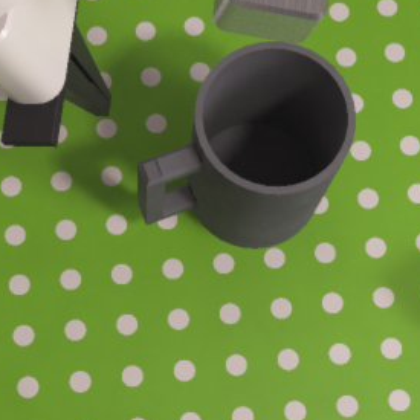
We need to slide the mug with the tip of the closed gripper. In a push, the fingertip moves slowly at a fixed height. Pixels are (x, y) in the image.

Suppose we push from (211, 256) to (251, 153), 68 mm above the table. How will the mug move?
It slides along with almost no turn.

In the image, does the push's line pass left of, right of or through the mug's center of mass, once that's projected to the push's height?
Through it

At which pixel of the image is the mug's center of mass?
(249, 161)

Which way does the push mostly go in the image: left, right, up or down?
up
